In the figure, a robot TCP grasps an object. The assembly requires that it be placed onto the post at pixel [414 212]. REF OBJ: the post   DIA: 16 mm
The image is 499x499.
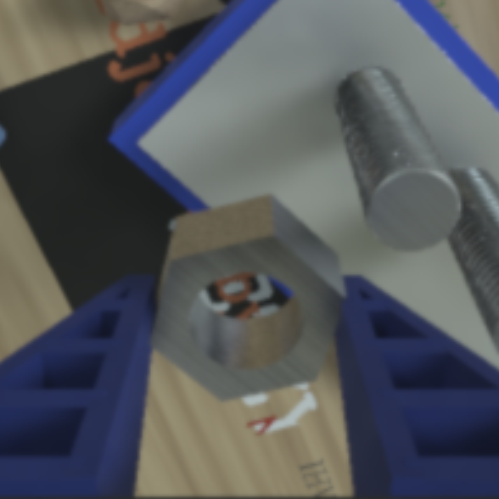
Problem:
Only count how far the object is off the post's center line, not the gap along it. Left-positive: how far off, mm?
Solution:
28.4 mm
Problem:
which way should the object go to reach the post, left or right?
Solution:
right
